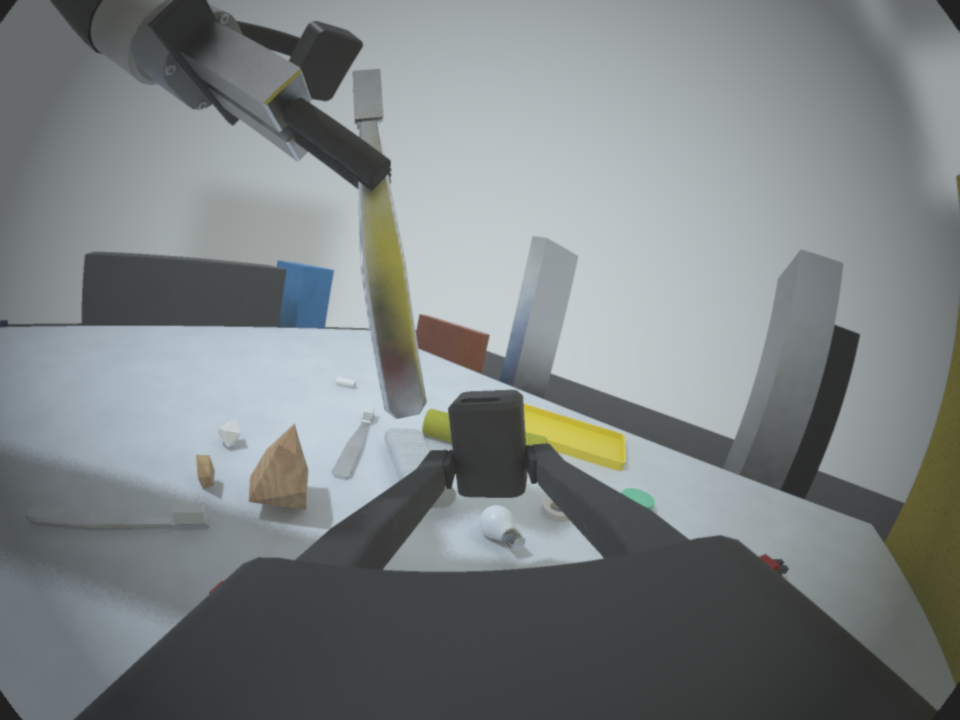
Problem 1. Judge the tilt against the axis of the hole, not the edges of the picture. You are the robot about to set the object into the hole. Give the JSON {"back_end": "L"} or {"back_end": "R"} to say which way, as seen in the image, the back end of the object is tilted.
{"back_end": "L"}

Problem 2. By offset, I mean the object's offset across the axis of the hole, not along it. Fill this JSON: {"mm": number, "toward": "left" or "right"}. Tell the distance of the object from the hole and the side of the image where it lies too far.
{"mm": 30, "toward": "left"}

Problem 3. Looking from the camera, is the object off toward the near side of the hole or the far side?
Near side

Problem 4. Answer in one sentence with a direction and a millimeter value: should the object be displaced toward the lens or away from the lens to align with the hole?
It should be displaced 22 mm away from the lens.

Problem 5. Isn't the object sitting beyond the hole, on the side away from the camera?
No
